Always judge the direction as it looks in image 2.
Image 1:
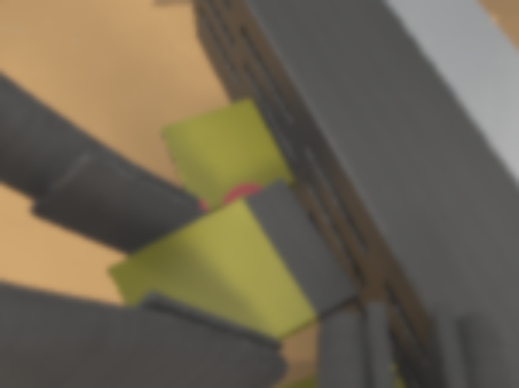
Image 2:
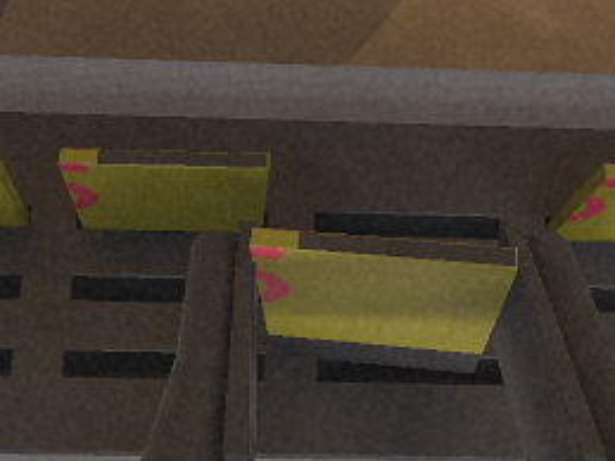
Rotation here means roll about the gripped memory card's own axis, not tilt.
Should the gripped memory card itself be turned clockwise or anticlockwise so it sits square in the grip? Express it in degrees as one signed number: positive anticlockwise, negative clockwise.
6
